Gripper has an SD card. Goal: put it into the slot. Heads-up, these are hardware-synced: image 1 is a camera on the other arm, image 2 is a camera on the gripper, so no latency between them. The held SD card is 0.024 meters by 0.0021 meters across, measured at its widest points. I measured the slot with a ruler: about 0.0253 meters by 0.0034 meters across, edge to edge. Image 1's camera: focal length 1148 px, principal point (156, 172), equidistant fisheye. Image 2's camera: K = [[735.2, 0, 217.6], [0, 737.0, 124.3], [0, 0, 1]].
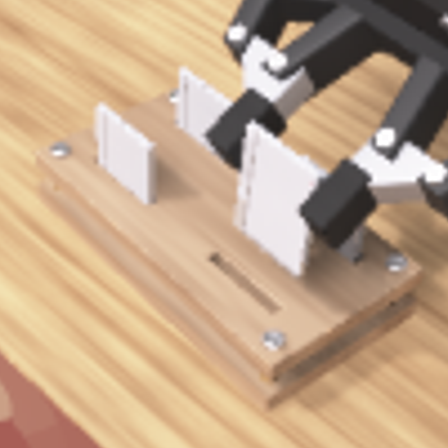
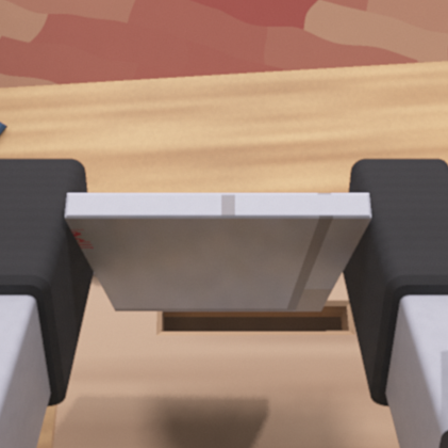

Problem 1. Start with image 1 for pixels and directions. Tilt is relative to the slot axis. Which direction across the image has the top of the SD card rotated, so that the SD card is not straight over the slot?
Right
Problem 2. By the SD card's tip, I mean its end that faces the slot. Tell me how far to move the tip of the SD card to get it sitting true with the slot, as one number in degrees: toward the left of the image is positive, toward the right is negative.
-3°
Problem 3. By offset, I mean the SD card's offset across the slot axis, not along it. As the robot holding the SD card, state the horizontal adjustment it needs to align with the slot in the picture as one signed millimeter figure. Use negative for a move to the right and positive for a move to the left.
+5 mm
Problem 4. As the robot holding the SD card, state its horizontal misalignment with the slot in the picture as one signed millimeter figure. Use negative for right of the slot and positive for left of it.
-5 mm
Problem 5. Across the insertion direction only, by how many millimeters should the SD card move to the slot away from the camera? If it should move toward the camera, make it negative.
+2 mm
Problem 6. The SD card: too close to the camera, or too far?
Too close
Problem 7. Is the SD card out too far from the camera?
No
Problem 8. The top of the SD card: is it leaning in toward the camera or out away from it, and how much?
Out away from the camera, 2 degrees
